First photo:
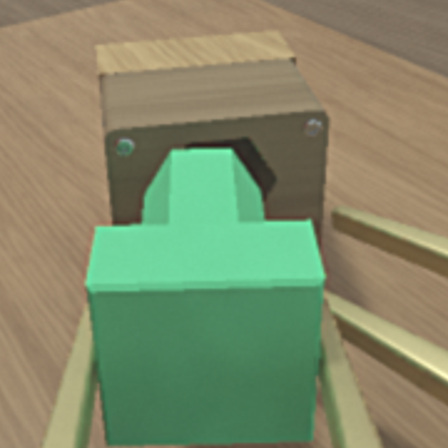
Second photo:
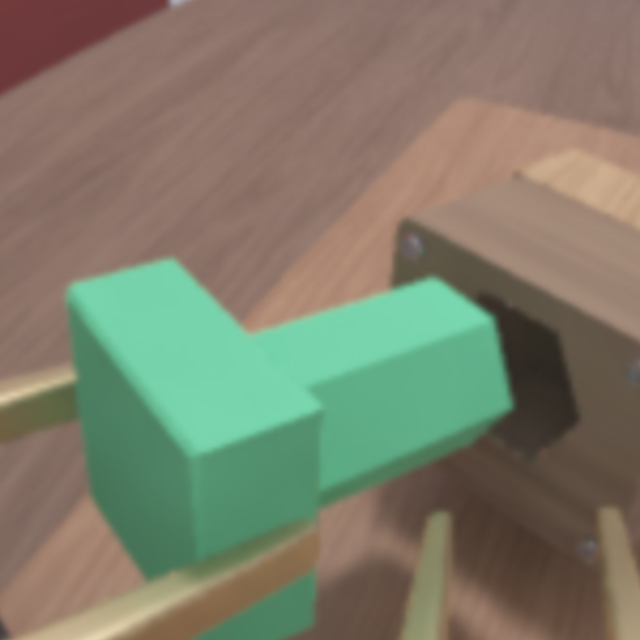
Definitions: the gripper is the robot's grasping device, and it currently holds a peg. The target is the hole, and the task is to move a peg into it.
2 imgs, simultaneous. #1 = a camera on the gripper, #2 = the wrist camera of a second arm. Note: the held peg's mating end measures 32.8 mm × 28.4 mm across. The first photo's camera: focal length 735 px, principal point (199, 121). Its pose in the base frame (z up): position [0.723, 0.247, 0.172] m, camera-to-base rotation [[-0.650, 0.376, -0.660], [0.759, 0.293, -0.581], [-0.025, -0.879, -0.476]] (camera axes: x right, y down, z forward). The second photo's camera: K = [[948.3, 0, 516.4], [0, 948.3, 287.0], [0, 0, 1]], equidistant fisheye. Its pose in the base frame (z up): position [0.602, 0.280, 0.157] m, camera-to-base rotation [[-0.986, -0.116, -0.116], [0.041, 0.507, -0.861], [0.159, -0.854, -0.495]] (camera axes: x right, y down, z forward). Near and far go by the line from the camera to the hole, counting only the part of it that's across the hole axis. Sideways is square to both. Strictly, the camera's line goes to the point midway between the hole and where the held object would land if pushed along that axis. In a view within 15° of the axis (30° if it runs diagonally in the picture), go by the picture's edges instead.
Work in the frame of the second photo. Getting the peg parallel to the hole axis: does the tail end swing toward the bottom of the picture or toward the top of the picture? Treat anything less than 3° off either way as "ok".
Down

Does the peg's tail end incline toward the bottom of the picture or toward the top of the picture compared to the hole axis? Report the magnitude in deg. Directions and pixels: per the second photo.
7° up
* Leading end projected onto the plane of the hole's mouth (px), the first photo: (197, 175)
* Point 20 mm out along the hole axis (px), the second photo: (438, 420)
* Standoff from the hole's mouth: 9 mm
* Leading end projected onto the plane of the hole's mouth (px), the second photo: (484, 344)

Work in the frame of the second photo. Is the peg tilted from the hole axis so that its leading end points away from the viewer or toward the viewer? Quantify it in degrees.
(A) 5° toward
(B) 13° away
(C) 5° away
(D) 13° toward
A

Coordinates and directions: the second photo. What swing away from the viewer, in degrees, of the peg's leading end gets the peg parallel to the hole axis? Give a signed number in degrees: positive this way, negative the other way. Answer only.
5

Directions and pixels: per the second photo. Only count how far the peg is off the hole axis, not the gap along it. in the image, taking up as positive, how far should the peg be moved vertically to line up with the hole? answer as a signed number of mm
-8 mm

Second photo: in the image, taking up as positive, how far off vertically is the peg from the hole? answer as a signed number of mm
+8 mm
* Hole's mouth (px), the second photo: (506, 379)
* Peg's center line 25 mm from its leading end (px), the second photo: (345, 402)
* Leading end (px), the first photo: (202, 192)
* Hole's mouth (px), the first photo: (219, 186)
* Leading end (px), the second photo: (453, 362)
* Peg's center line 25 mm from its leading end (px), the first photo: (204, 247)
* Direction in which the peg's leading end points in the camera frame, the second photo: [0.71, -0.24, 0.66]

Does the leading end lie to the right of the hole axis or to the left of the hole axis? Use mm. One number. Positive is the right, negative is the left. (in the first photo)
-5

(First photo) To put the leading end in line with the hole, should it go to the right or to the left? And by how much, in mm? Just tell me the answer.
5 mm right
